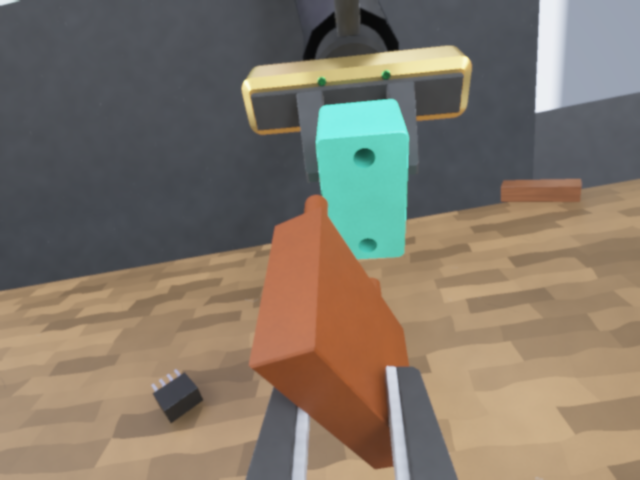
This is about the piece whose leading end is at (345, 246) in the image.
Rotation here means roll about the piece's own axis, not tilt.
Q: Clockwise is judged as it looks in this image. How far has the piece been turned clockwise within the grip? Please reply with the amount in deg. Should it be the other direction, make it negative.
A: -25.4
